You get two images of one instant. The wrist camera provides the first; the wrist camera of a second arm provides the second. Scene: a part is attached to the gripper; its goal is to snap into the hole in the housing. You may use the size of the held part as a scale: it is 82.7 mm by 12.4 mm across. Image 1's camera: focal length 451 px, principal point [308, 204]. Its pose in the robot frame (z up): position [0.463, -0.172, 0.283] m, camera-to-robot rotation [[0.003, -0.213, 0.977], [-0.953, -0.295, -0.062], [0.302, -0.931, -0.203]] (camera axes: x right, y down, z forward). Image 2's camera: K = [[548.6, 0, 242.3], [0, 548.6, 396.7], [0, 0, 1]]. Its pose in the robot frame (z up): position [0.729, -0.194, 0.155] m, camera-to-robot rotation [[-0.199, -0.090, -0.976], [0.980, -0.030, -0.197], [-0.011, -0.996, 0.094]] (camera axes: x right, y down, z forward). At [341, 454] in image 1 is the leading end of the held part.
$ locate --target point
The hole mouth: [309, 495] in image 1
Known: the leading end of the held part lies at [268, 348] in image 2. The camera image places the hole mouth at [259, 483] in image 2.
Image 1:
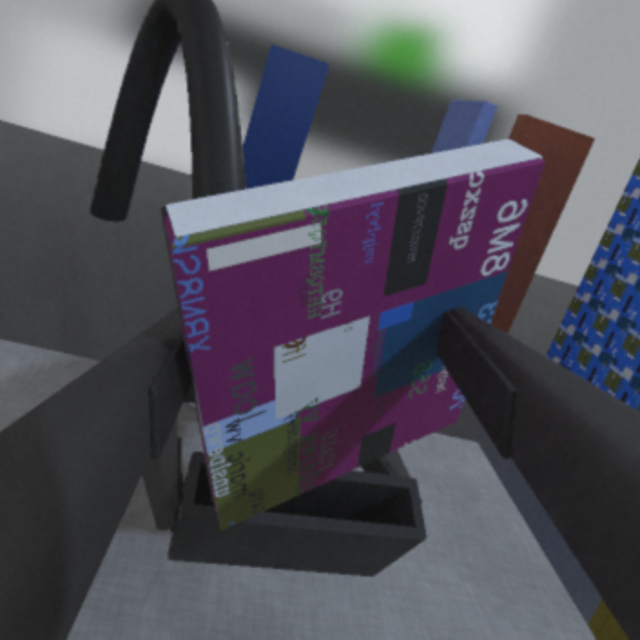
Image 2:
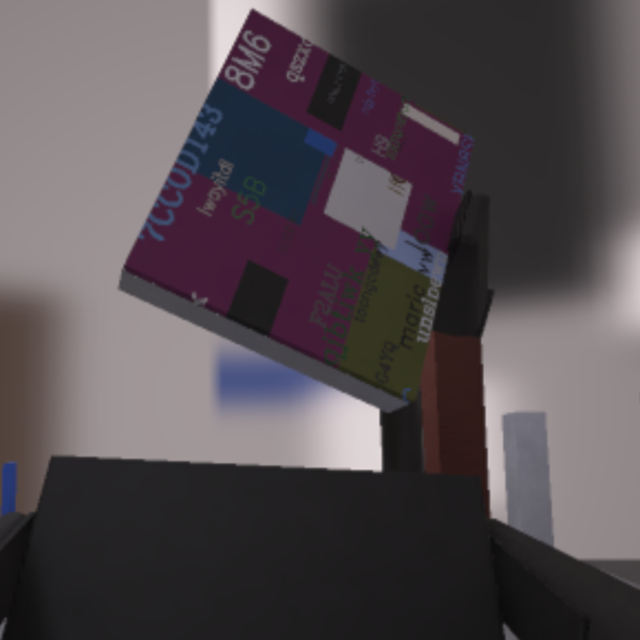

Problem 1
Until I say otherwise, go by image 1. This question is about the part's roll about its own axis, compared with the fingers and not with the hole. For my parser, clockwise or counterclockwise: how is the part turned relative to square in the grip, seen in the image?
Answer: counterclockwise
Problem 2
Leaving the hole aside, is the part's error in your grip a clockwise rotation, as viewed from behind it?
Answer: No
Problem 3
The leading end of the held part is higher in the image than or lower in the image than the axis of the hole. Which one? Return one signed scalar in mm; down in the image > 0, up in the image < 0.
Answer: 0
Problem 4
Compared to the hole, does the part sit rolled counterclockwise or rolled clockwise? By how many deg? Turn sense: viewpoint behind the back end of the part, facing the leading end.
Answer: Counterclockwise, 23°
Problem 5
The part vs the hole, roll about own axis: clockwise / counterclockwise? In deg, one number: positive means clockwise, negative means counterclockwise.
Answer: -23
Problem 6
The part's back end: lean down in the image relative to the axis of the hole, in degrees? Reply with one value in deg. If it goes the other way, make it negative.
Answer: -6
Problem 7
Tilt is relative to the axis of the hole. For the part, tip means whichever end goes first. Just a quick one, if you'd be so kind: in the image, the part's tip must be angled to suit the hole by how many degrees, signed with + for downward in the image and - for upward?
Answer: -6°
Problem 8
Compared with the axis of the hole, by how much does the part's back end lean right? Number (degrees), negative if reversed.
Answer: -14
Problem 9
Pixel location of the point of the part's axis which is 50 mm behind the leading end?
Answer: [353, 349]
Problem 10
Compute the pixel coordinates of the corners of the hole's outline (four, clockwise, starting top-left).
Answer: [200, 463], [409, 487], [415, 527], [193, 504]
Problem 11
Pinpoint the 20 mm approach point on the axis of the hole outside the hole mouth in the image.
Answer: [325, 474]
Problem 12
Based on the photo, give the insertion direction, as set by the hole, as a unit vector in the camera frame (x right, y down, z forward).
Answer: [-0.27, 0.75, 0.60]
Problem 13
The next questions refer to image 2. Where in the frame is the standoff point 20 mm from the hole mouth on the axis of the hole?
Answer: [264, 407]
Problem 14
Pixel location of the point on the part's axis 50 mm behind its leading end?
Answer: [317, 205]
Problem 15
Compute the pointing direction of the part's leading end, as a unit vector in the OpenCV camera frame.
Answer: [-0.31, 0.88, -0.37]
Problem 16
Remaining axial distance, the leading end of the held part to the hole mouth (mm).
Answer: 38 mm
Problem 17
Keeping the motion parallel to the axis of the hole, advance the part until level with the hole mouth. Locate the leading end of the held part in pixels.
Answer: [259, 484]
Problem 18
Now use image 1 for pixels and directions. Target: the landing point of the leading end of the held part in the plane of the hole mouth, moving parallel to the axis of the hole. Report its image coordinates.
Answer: [309, 496]
